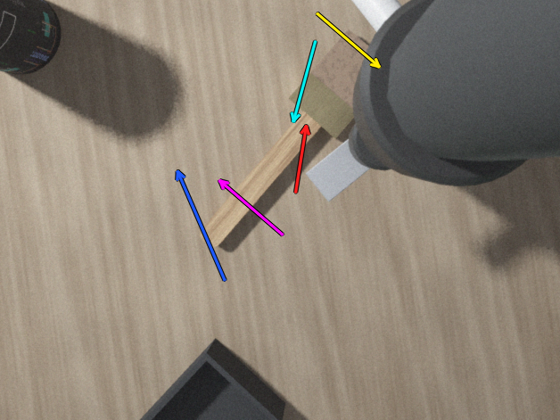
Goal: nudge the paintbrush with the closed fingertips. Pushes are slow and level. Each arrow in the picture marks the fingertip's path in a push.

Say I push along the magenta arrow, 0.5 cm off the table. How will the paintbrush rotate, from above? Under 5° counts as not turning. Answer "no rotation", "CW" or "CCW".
CW
